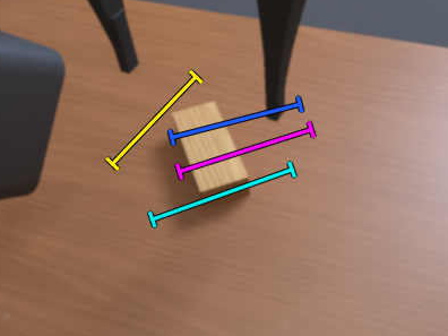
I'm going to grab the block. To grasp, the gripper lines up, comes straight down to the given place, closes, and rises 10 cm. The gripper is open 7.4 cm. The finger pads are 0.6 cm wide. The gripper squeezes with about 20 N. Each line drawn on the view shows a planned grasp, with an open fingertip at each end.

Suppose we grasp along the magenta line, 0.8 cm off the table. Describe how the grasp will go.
It's held firmly, and lifts cleanly.
